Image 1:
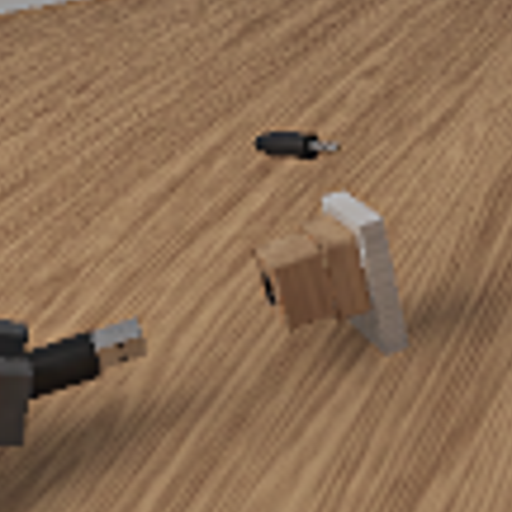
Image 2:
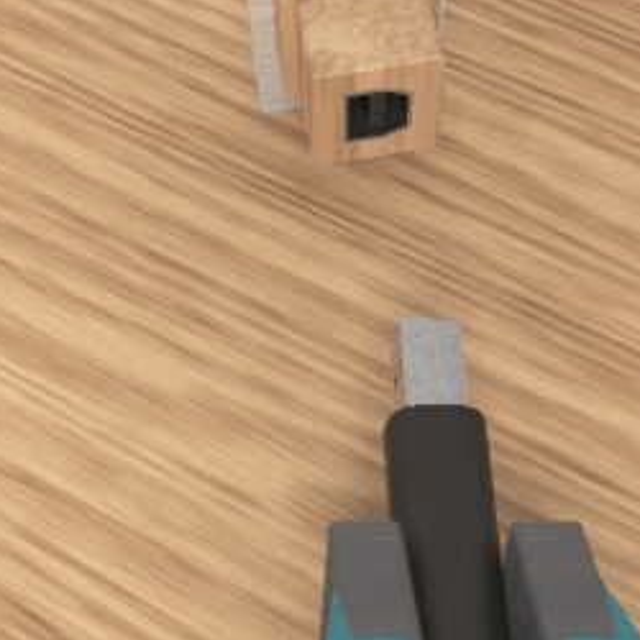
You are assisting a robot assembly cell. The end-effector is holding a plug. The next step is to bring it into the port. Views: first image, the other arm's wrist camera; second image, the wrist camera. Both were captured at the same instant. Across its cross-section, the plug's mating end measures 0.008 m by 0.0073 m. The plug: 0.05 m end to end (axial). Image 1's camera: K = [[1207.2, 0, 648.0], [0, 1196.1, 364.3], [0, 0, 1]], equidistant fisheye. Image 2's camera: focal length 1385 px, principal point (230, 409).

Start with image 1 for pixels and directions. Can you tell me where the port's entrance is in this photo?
(269, 289)
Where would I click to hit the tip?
(143, 337)
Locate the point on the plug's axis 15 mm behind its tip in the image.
(85, 356)
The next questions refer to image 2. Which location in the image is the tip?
(425, 334)
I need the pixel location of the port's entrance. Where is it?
(377, 114)
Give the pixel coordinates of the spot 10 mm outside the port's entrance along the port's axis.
(391, 174)
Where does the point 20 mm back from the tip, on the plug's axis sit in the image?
(439, 487)
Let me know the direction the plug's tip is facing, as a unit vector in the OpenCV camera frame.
[-0.01, -0.88, 0.47]
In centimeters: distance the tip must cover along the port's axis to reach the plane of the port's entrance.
3.4 cm
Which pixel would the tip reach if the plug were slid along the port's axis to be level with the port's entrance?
(374, 118)
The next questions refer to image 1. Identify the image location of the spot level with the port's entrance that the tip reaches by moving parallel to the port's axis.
(269, 291)
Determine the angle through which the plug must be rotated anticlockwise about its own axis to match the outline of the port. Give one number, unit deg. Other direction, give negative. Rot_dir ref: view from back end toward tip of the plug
6
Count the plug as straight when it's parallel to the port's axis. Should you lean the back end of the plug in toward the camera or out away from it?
toward
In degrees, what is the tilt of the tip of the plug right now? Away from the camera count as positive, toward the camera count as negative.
-6°
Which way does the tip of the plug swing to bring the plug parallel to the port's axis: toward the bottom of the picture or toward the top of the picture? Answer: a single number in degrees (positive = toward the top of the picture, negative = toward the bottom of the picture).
2
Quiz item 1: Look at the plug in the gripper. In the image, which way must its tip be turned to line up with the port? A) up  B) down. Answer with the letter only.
A
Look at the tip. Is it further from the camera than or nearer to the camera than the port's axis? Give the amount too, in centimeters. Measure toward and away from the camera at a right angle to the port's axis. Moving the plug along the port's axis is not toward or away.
0.1 cm further
